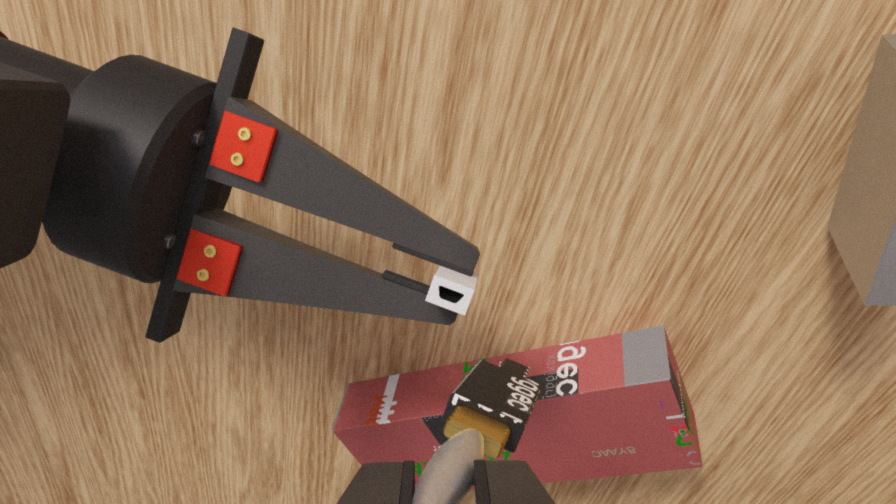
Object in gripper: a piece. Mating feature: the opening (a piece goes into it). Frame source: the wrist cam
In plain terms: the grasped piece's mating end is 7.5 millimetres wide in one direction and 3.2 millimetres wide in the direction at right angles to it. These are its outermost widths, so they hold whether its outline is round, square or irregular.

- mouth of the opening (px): (449, 295)
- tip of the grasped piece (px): (516, 367)
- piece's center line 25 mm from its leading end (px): (500, 393)
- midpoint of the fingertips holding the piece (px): (444, 470)
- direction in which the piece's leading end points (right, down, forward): [0.26, -0.09, 0.96]
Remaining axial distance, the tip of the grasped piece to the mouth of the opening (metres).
Can't tell exactly when looking along the axis: about 0.000 to 0.017 m. A side view would settle it.
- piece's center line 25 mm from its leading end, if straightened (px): (517, 400)
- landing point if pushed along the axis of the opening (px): (516, 359)
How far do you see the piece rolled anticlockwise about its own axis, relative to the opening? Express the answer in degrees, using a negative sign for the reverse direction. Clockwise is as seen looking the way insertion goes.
+1
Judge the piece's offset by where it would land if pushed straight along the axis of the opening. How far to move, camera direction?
16 mm toward the camera.
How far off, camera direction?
16 mm too far from the camera.
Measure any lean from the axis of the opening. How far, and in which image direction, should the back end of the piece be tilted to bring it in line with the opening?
10° to the right
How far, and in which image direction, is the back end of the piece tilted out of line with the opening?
10° to the left
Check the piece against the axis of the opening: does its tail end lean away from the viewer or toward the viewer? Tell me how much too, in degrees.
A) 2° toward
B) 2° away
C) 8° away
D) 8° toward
A
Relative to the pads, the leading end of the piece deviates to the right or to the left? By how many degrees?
16° right
